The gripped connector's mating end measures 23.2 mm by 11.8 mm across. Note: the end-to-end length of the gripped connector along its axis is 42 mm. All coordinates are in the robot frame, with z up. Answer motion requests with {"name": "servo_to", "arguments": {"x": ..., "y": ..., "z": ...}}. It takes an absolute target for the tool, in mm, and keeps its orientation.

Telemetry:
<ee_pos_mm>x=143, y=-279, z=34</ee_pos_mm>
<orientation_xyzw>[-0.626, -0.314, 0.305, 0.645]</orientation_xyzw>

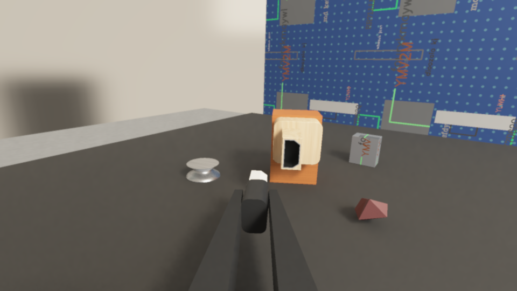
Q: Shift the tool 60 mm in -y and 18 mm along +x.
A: {"name": "servo_to", "arguments": {"x": 161, "y": -339, "z": 34}}
